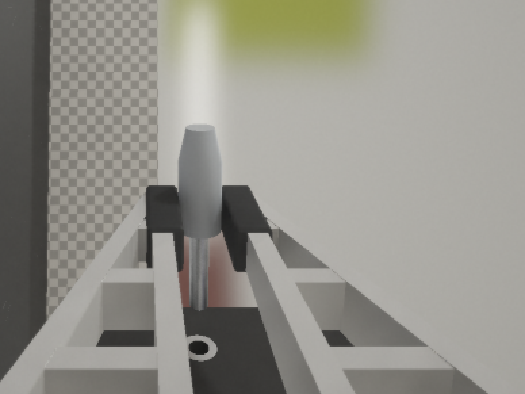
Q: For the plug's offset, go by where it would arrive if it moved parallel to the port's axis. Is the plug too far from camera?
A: Yes
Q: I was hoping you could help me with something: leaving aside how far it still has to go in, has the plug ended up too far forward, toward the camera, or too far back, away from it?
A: back
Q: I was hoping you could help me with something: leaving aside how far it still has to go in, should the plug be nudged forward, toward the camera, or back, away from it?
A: forward
